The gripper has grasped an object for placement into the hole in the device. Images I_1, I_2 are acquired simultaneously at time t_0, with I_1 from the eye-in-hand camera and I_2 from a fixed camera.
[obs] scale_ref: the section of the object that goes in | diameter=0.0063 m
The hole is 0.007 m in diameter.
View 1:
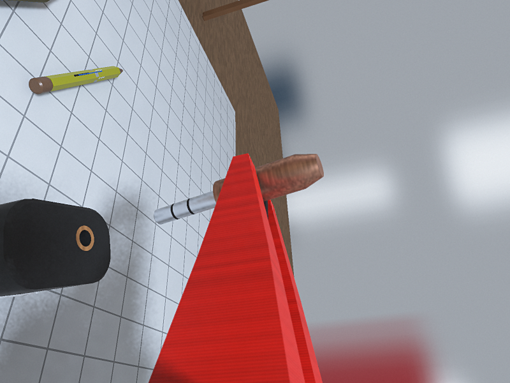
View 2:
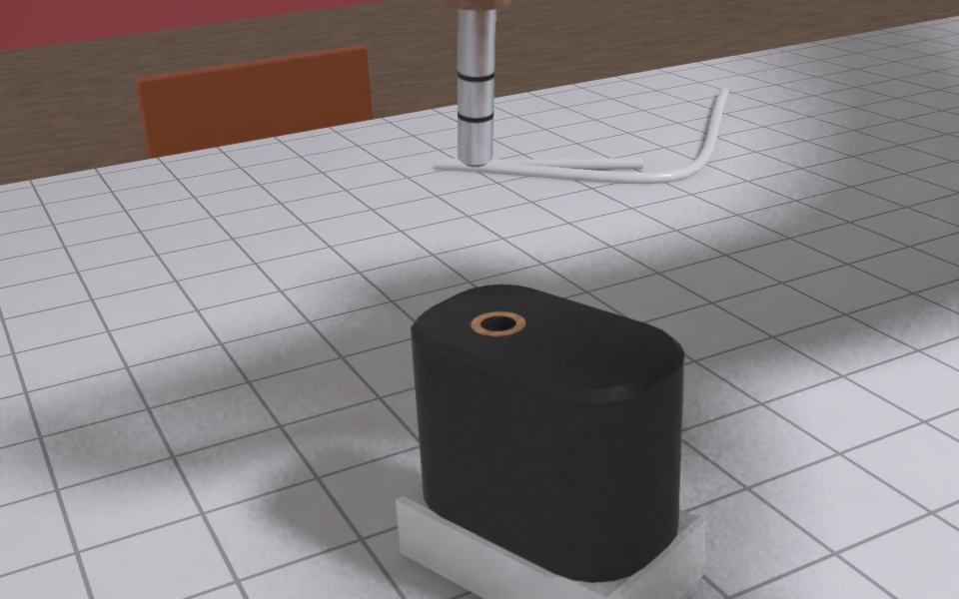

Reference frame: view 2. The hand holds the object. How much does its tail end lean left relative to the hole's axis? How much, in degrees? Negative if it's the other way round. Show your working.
Tip at [474, 161]
20 mm back along its center line: [476, 55]
If it were straight, that would be at [469, 50]
The difference has a component of 6.5 px right
At about 5.83 px/mm, that's 6.5 / 5.83 = 1.1 mm
Its tail end leans asin(1.1 / 20) = 3° that way, so its tip points left
=> -3
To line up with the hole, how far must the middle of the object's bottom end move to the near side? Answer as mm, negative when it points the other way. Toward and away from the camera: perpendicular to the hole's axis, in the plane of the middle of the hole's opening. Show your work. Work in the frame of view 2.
View 2: tip at [474, 161], hole at [498, 323]
View 1: tip at [157, 217], hole at [85, 238]
Let g be the gap along the axis, d the offset away from view 2's camera, and s the offset to the right in view 2
s ≈ -3.0 mm
In view 2 it looks 29.3 mm out along the axis: 0.9 g + 0.44 d = 29.3
In view 1 it looks -2.9 mm across the axis (down is positive): 0.84 d + 0.53 s = -2.9
Solving: g = 33.3 mm, d = -1.6 mm
=> -1.6
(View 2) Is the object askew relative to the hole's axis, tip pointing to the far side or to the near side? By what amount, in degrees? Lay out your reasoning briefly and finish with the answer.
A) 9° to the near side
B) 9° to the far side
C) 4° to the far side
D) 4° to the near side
Tip at [474, 161]
20 mm back along its center line: [476, 55]
If it were straight, that would be at [469, 50]
The difference has a component of 3.8 px to the near side
At about 1.26 px/mm, that's 3.8 / 1.26 = 3.0 mm
Its tail end leans asin(3.0 / 20) = 9° that way, so its tip points to the far side
=> B
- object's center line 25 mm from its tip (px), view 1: [210, 200]
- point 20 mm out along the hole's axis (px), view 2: [494, 227]
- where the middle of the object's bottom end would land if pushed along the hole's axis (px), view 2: [482, 327]
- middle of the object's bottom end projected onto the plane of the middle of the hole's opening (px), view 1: [87, 230]
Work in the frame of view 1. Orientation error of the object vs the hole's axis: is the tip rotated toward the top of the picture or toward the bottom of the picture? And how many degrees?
down, 6°
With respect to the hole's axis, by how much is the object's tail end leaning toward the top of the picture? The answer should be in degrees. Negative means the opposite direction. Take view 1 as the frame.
6
